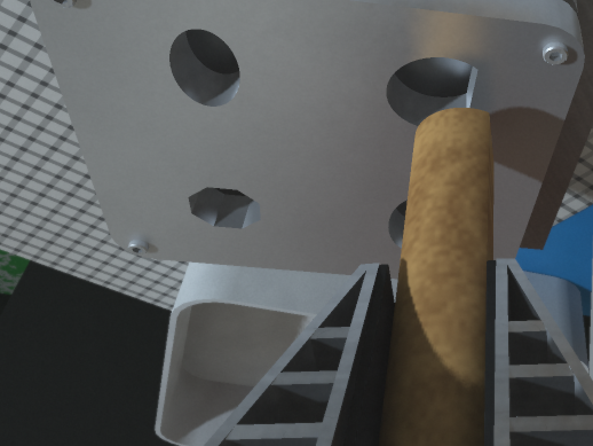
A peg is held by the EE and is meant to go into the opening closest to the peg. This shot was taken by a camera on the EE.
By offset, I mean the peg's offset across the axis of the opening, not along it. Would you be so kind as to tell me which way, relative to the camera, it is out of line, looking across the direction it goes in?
Away from the camera

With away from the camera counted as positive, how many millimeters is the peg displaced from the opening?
4.4 mm

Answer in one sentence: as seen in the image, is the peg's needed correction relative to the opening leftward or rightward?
Its needed correction is leftward.

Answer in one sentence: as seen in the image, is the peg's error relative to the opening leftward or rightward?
Its error is rightward.

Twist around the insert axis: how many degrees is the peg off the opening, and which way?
13°, counterclockwise

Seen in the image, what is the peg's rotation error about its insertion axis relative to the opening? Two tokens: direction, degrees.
anticlockwise 13

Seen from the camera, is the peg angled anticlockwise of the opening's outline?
Yes
